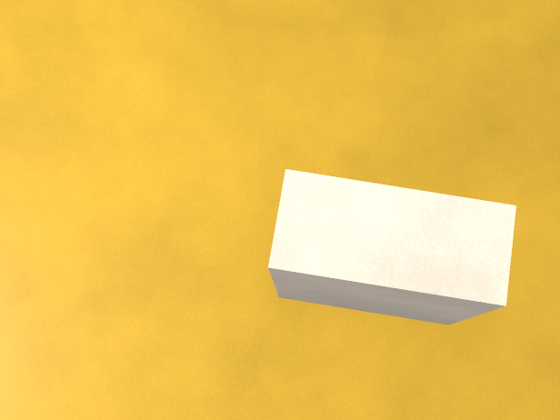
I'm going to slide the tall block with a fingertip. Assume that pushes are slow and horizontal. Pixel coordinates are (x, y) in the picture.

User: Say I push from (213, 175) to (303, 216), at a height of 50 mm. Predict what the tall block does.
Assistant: It slides along with almost no turn.
